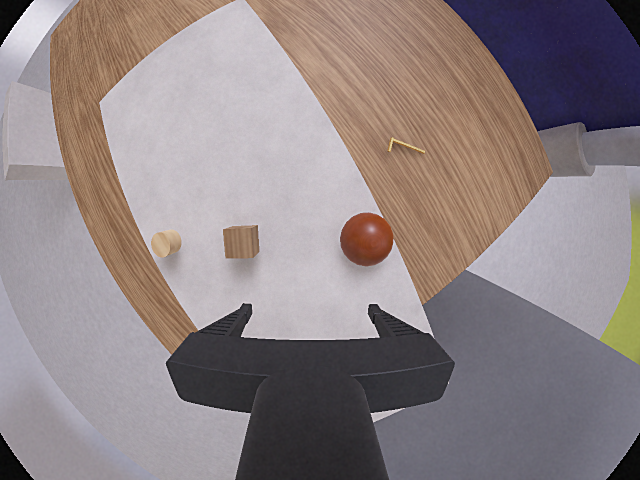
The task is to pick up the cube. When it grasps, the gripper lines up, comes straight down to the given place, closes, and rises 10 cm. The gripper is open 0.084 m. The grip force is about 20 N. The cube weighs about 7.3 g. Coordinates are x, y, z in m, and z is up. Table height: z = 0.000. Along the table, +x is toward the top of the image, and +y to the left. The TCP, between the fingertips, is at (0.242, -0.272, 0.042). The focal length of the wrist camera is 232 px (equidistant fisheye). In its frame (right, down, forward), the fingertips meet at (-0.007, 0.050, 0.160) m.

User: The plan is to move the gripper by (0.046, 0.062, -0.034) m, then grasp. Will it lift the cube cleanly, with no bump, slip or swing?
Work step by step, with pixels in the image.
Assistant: Open fingertips: (191, 238) and (284, 239)
Their height above the table: 0.009 m
Way in: clear.
The fingers overlap it by 0.015 m from their tips.
Width at the pads: 0.022 m
Once gripped, the pads press on it head-on.
Weight: about 7.3 g
Center of mass: (242, 241), 0.001 m horizontally from the middle of where it's gripped
The pads can hold that.
Answer: Yes.

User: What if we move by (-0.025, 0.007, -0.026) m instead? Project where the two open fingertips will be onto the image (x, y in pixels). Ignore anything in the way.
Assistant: (254, 320) and (350, 322)

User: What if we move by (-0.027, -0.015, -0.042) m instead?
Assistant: (281, 315) and (371, 314)

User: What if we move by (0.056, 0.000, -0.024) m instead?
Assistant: (254, 227) and (364, 228)
